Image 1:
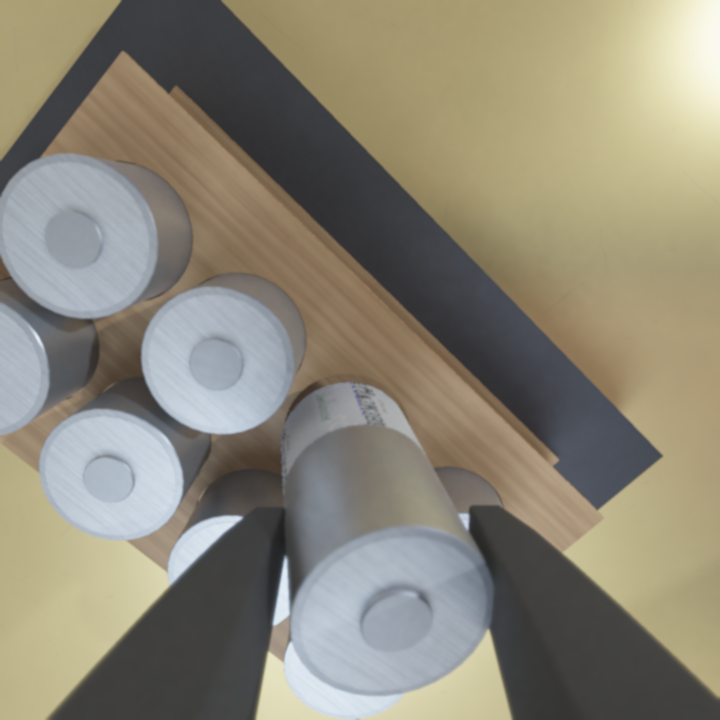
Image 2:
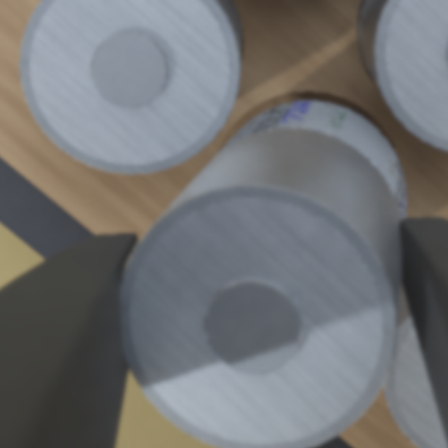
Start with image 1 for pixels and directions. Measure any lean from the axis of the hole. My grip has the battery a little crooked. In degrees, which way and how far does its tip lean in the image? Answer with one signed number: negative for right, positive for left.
9°
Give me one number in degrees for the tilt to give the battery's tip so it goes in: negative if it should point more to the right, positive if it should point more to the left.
-9°
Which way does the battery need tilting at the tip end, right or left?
Right
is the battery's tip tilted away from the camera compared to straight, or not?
no
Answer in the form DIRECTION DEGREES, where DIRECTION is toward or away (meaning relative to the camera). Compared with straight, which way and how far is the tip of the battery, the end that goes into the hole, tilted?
toward 3
